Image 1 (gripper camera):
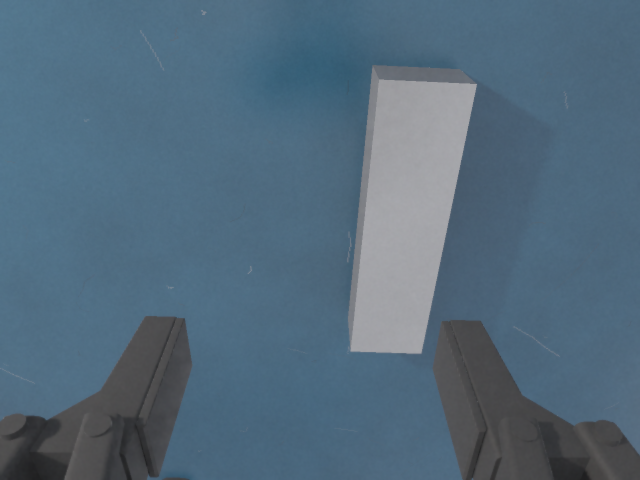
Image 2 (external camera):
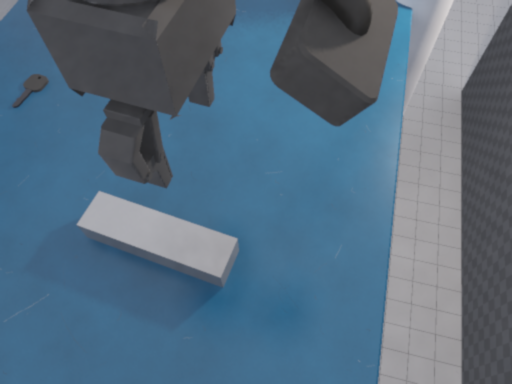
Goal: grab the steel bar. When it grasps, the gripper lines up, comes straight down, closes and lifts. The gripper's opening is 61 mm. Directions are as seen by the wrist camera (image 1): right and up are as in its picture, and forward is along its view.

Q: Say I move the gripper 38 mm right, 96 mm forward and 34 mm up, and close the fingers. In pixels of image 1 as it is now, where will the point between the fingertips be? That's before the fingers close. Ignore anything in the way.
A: (401, 221)

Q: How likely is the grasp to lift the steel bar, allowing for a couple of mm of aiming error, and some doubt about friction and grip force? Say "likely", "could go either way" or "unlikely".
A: likely

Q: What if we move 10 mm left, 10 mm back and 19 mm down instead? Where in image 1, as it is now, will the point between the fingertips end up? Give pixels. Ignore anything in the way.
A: (267, 435)

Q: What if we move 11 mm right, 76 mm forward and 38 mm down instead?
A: (343, 396)

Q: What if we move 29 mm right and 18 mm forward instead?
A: (416, 329)
